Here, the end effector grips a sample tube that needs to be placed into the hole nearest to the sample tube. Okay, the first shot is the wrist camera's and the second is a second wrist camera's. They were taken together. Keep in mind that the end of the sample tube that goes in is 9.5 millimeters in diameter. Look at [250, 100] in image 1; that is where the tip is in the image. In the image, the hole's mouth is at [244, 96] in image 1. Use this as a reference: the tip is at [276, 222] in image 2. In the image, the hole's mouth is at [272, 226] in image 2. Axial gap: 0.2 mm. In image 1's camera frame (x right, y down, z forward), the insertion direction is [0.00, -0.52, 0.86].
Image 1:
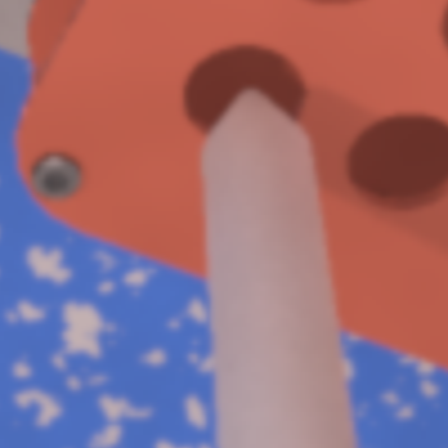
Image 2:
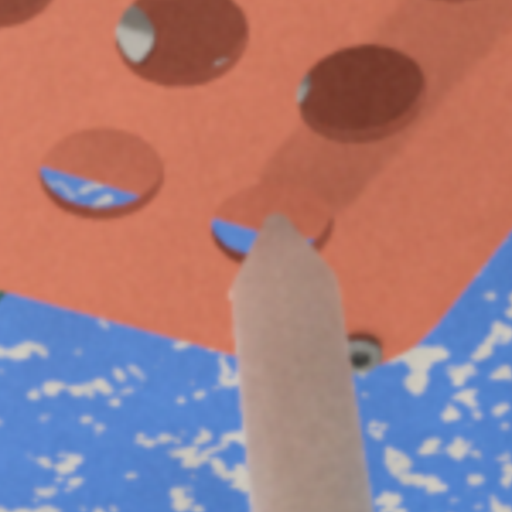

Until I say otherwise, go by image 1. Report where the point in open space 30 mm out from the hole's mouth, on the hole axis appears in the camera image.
[266, 321]
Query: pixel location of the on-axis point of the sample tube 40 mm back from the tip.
[284, 421]
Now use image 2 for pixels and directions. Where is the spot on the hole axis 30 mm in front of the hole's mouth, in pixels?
[307, 491]
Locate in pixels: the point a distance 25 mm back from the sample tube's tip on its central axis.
[303, 438]
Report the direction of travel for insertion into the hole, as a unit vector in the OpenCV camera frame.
[-0.01, -0.65, 0.76]
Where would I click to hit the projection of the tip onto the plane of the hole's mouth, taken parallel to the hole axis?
[276, 221]
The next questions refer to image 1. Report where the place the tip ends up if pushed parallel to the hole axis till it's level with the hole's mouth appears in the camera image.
[250, 99]
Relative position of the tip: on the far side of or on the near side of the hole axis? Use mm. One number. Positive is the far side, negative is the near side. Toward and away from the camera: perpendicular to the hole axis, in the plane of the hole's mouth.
0
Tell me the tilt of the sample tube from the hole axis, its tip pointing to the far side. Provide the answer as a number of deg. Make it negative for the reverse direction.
0
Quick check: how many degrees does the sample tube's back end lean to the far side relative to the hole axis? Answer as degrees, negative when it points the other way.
0
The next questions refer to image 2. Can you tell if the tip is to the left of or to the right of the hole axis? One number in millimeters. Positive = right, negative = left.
0
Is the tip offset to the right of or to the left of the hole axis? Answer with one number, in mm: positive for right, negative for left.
0
